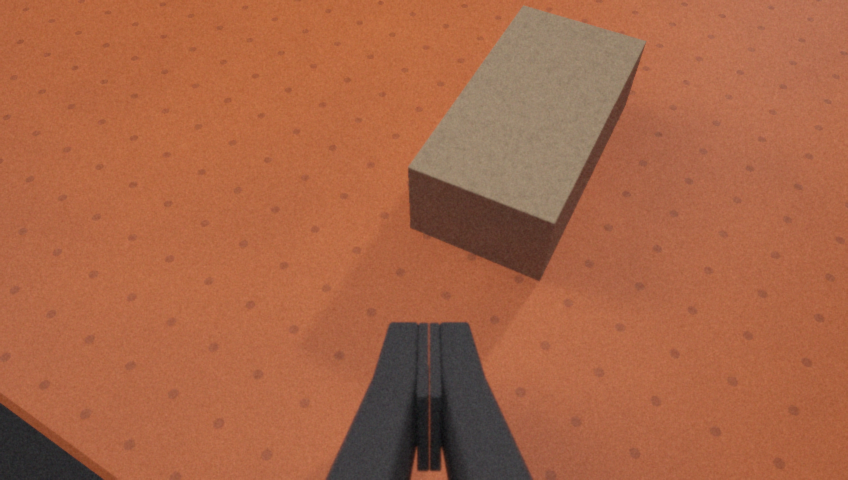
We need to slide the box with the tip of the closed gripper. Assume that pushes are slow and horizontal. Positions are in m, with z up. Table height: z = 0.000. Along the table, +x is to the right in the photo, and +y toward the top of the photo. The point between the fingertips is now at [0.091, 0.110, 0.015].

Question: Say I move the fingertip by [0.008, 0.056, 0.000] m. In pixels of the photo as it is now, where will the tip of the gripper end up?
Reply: [453, 190]

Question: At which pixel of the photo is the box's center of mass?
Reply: [530, 132]

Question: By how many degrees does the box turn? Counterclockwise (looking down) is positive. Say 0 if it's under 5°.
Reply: -7

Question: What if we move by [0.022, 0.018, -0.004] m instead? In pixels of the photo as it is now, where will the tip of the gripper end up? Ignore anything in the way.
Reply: [508, 302]

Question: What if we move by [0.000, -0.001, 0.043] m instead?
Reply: [429, 269]

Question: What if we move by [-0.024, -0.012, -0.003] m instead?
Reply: [333, 405]

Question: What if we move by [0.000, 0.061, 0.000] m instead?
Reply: [428, 177]

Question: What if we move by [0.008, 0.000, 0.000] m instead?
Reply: [459, 355]
